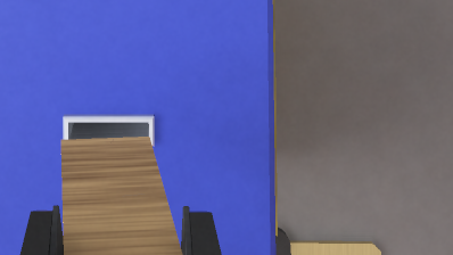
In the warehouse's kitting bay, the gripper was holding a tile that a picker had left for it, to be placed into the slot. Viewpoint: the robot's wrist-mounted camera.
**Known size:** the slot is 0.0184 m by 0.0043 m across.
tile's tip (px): [105, 145]
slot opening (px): [108, 131]
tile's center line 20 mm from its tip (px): [113, 198]
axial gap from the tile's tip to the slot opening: 23.9 mm
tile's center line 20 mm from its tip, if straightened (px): [101, 180]
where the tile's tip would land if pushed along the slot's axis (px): [109, 114]

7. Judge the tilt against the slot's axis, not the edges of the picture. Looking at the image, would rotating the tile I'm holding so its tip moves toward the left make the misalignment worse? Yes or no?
Yes

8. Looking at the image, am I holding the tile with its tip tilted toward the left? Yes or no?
Yes

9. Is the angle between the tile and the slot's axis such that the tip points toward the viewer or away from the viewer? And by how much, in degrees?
8.6° toward

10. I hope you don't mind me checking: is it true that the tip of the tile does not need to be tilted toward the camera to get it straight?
Yes

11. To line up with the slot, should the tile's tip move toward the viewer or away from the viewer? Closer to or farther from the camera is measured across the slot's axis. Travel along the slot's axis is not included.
away

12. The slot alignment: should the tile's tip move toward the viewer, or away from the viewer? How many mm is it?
3.8 mm away
